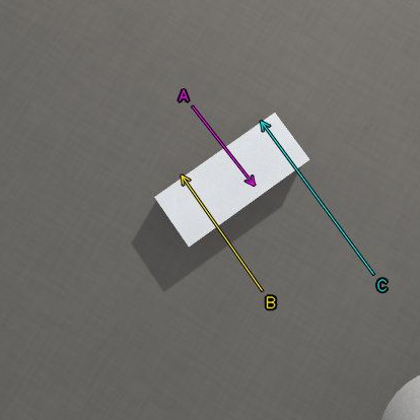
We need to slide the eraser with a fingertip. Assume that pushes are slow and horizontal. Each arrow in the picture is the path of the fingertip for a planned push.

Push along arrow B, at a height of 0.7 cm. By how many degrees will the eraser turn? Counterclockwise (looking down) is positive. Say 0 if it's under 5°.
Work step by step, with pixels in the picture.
The push goes from (262, 290) to (181, 175).
In the picture, it goes mostly up.
The center of mass is at (231, 179).
The push's line passes left of the center of mass.
Pushing up, left of the center of mass, turns it clockwise.
Answer: -43
